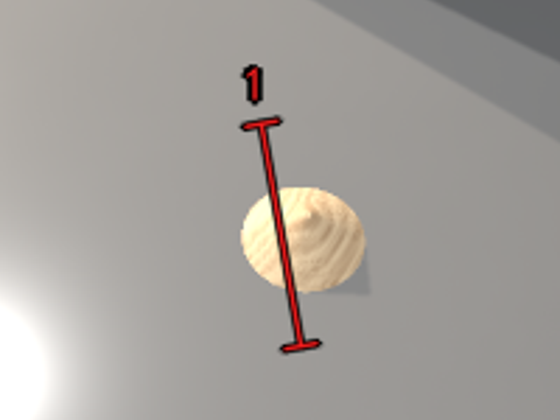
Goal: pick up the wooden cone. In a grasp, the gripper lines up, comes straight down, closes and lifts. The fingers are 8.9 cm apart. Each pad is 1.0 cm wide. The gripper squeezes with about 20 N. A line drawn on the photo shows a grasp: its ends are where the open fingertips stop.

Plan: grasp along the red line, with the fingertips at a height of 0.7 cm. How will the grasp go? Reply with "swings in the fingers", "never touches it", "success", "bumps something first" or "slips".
slips
